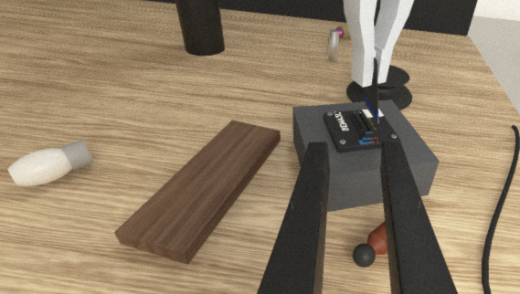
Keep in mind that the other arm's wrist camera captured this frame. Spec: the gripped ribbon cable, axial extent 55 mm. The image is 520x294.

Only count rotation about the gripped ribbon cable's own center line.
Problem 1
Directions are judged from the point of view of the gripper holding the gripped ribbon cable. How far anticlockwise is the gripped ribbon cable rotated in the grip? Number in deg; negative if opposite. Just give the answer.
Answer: -14.1
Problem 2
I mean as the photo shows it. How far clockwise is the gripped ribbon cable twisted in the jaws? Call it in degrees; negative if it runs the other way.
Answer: 14.1
